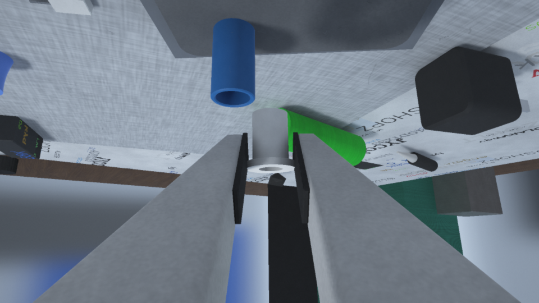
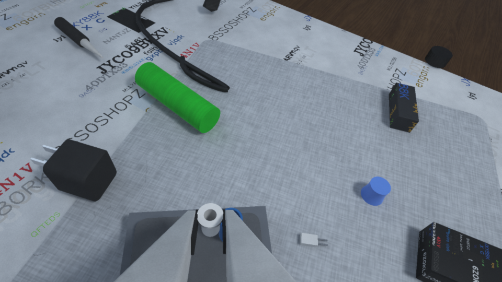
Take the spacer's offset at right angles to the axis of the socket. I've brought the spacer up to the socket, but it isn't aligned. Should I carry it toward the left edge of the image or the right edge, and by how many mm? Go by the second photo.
The right edge, 12 mm
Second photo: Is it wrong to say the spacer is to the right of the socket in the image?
Yes
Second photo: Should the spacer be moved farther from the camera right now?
Yes
